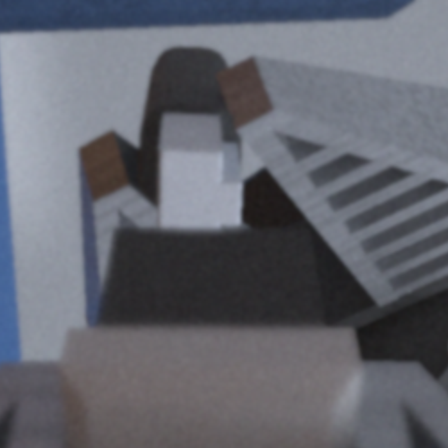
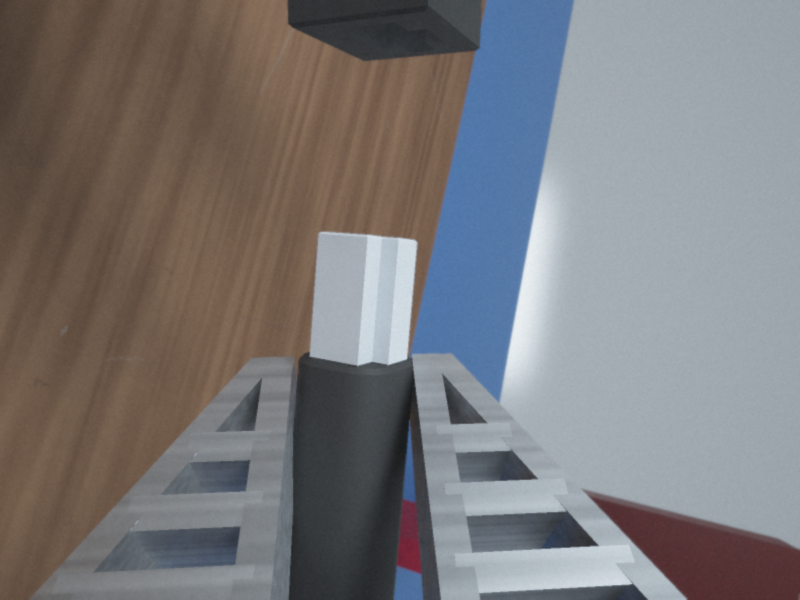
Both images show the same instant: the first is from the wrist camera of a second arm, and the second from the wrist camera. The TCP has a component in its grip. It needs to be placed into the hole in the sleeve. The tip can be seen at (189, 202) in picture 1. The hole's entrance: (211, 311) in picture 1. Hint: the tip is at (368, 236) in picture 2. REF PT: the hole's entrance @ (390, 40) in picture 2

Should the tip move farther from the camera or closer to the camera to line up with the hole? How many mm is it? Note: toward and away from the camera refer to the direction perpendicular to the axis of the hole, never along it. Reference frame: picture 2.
Closer, 0.7 mm
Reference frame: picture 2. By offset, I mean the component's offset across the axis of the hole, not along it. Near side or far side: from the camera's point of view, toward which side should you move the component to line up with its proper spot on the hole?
Near side
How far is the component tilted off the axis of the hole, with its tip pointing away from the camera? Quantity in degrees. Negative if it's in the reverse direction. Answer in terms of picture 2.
6
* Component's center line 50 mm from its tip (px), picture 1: (190, 93)
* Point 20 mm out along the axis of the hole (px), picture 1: (212, 209)
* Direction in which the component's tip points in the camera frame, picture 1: [0.05, 0.39, -0.92]
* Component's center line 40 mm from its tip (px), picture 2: (343, 547)
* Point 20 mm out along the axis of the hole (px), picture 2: (387, 216)
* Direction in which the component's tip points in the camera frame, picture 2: [0.08, -0.99, -0.08]
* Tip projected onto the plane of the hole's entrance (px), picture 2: (369, 41)
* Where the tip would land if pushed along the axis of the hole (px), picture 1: (183, 315)
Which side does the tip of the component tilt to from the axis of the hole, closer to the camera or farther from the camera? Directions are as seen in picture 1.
Closer
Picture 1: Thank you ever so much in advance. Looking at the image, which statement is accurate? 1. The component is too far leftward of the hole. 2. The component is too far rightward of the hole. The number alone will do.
1
